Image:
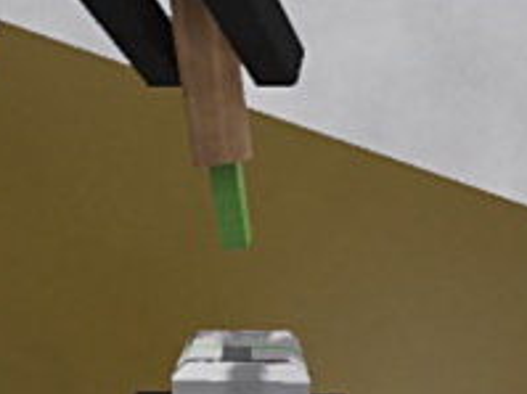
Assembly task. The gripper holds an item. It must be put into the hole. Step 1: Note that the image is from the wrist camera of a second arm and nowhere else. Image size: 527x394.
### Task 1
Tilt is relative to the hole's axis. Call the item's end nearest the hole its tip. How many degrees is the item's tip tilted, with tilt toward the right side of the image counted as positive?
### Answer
9°
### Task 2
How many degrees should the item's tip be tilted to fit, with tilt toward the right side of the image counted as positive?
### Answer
-9°
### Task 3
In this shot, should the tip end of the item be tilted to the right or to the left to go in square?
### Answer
It should be tilted to the left.
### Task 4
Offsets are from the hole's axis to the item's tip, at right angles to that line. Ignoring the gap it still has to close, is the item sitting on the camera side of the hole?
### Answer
No
